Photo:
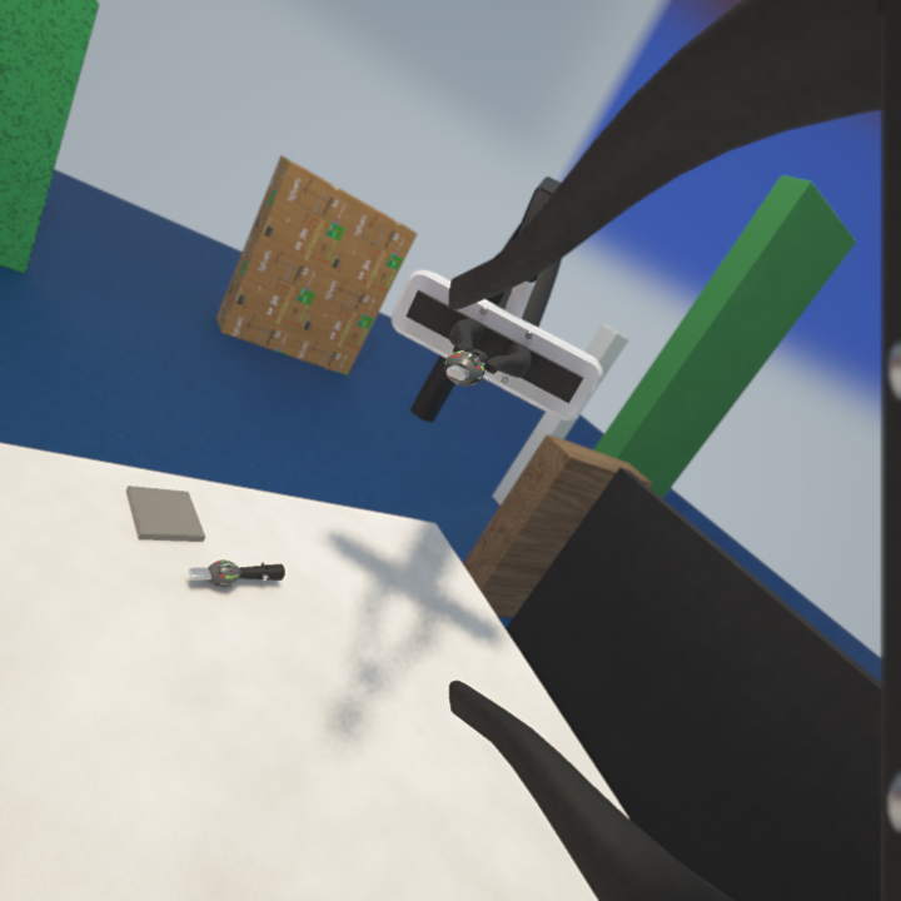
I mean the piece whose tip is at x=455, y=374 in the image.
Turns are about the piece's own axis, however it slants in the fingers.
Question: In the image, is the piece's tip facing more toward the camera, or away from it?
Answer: Toward
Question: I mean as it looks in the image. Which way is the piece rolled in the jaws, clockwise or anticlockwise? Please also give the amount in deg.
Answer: 4.5° anticlockwise
